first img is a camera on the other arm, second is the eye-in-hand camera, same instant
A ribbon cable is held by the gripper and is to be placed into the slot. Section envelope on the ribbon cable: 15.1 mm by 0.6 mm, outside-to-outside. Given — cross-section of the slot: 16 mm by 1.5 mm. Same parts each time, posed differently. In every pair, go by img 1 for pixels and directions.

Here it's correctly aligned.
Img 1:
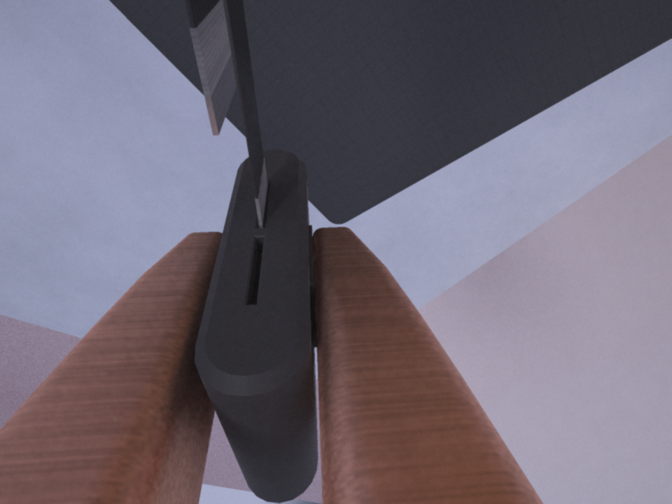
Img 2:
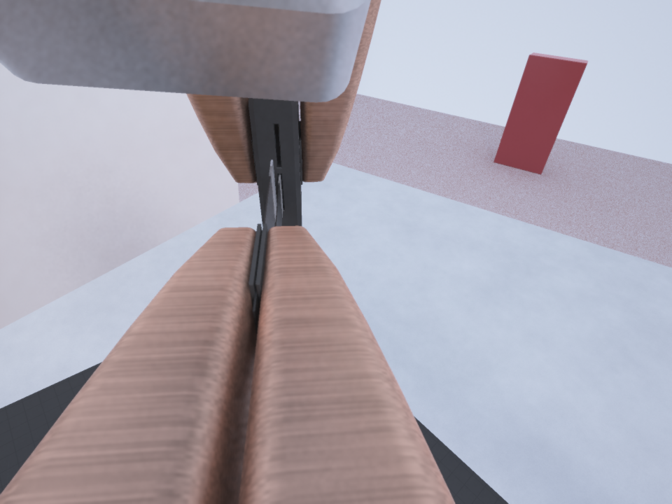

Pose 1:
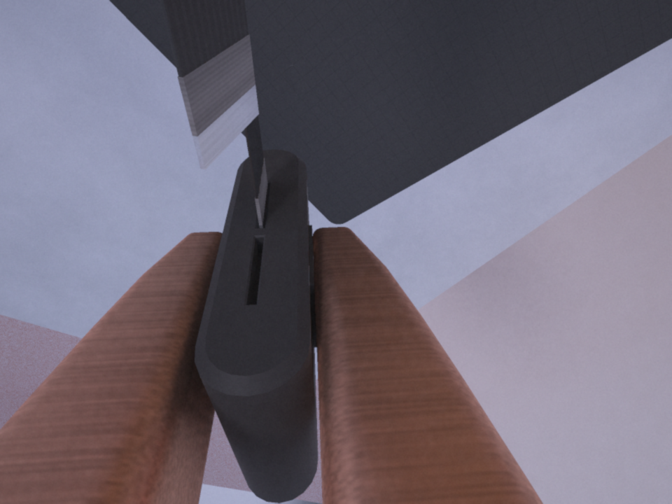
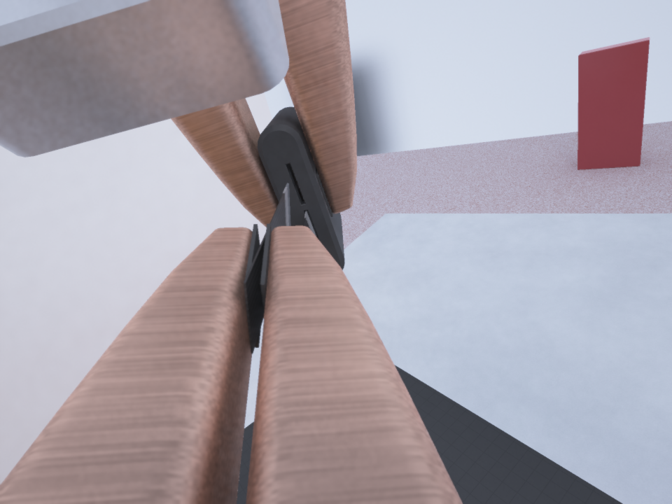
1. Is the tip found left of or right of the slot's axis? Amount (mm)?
right, 0.1 mm
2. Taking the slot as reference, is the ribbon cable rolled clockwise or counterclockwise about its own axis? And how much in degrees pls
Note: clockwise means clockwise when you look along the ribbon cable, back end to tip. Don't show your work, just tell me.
clockwise, 19°
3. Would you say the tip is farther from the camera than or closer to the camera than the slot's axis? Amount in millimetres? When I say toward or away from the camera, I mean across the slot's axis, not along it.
closer, 0.4 mm
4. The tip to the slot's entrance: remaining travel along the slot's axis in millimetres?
22.9 mm

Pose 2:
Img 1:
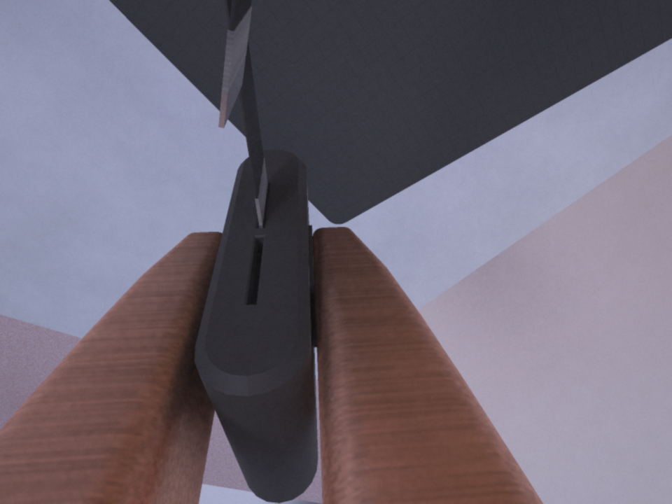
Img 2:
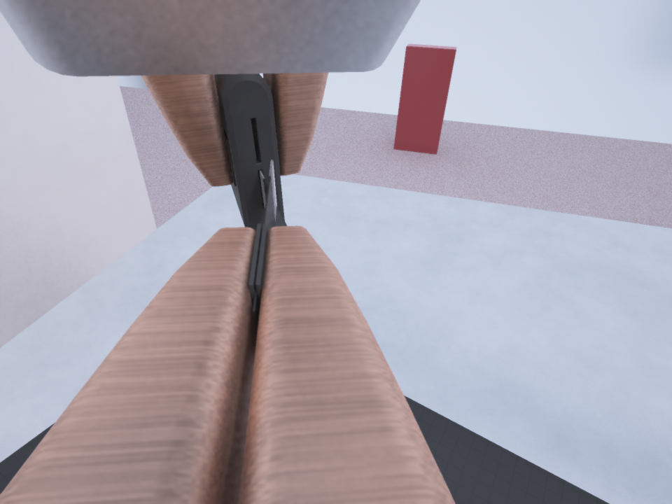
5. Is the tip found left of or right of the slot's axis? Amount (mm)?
right, 0.8 mm
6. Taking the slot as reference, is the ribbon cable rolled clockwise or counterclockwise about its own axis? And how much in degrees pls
clockwise, 1°
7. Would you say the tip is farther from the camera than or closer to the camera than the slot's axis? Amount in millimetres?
farther, 2.9 mm
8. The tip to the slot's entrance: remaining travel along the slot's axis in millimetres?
26.0 mm

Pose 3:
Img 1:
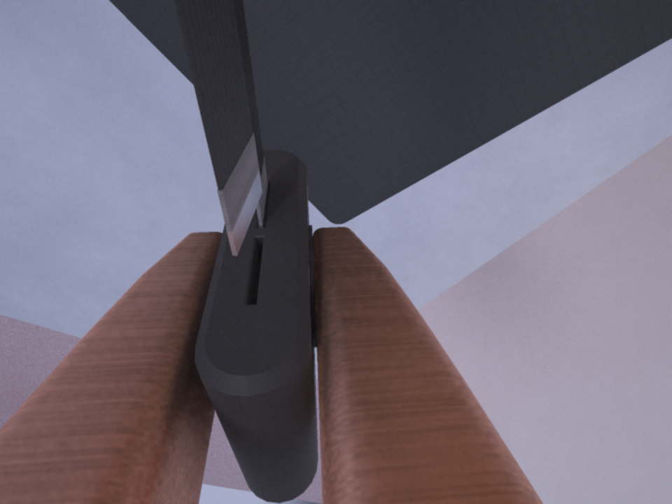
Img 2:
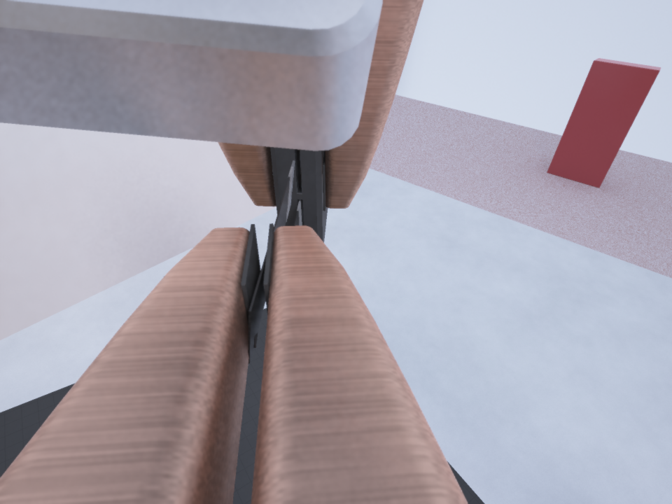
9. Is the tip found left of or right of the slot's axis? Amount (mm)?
right, 0.2 mm
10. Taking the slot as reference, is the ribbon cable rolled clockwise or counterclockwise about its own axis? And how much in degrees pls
clockwise, 8°
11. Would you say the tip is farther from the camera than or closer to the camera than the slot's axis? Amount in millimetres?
closer, 1.6 mm
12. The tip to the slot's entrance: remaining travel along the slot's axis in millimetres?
10.8 mm

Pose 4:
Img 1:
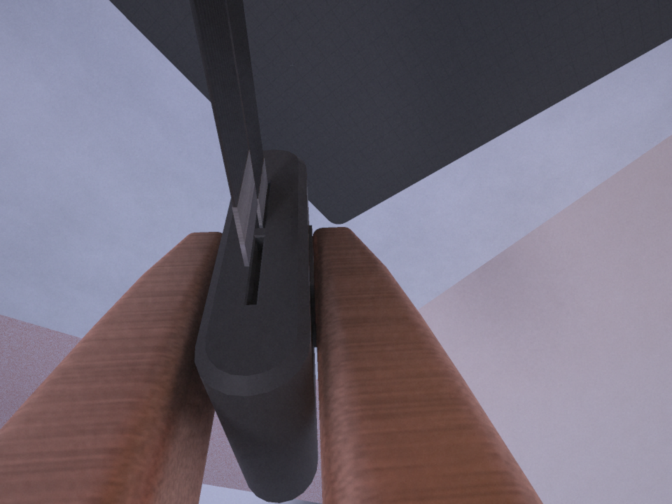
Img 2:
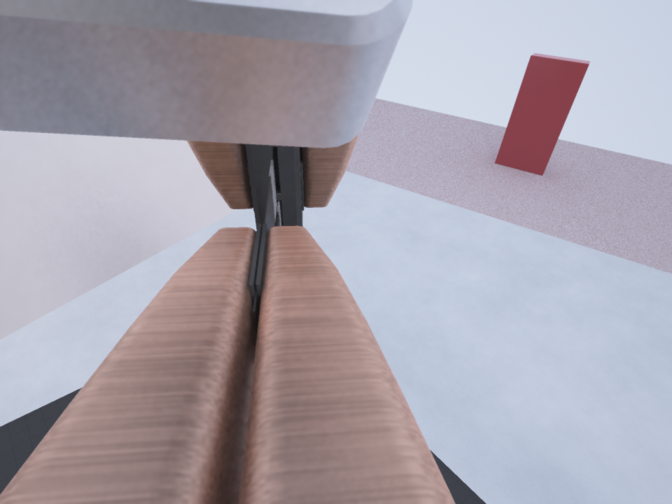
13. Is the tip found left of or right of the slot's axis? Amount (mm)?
right, 0.4 mm
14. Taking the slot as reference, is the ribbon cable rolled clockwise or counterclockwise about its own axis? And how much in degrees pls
0°
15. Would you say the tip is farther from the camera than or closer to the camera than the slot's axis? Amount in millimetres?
0.0 mm
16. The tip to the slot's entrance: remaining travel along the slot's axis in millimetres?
7.3 mm
